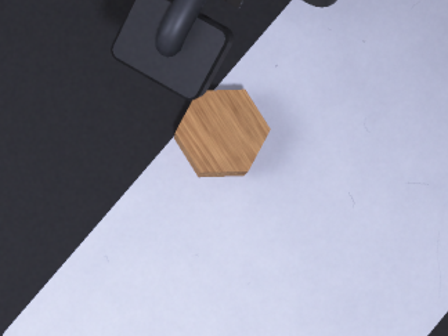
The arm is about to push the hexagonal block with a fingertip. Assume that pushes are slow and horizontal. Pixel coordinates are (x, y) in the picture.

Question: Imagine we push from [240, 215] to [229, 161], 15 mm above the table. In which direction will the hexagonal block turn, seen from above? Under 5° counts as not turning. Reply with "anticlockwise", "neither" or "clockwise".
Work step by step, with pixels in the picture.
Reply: In the picture, it goes mostly up.
The center of mass is at [221, 134].
The push's line passes through the center of mass.
Pushing up, through the center of mass, slides it with almost no turn.
Answer: neither
